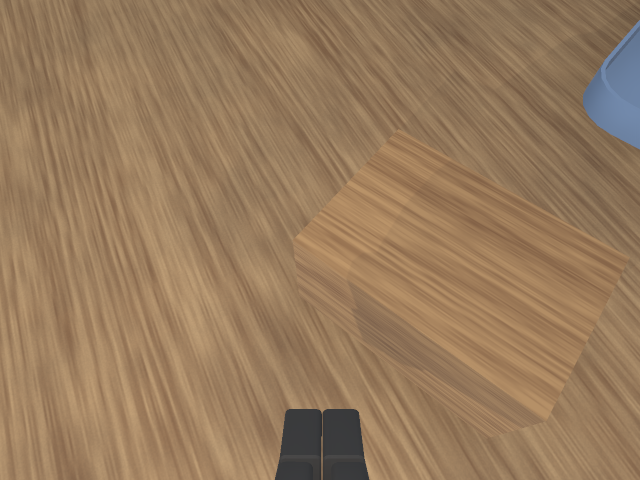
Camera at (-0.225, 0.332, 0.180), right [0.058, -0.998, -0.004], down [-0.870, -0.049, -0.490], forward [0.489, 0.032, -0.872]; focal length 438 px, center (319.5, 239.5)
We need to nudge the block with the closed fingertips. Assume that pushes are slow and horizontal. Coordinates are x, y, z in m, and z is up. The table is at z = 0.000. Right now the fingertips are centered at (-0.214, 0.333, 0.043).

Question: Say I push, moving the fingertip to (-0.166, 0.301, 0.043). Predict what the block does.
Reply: It slides along with almost no turn.

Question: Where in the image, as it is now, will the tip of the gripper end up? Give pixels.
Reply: (424, 293)

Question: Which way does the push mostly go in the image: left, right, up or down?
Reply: up

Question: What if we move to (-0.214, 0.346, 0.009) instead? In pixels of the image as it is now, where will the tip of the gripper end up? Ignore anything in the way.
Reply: (285, 449)

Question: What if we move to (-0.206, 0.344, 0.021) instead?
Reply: (291, 422)
